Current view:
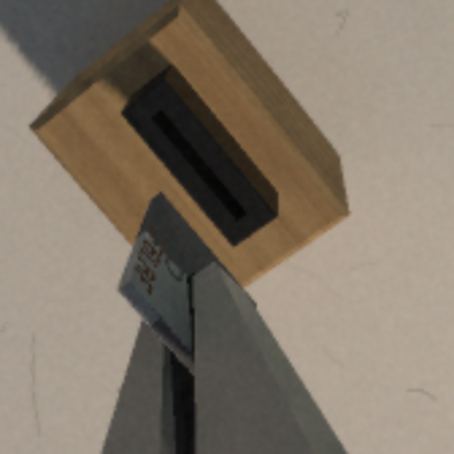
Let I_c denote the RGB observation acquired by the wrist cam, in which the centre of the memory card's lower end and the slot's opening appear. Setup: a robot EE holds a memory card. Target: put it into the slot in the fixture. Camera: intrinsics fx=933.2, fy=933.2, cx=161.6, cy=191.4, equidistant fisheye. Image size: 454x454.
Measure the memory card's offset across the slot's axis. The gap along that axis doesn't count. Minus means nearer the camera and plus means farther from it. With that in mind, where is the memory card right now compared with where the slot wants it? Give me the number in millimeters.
+6 mm
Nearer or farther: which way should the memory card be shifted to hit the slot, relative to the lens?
Nearer
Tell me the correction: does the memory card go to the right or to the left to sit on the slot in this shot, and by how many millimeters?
To the left, 4 millimeters
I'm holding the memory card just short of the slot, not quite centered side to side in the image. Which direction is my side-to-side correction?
Leftward.
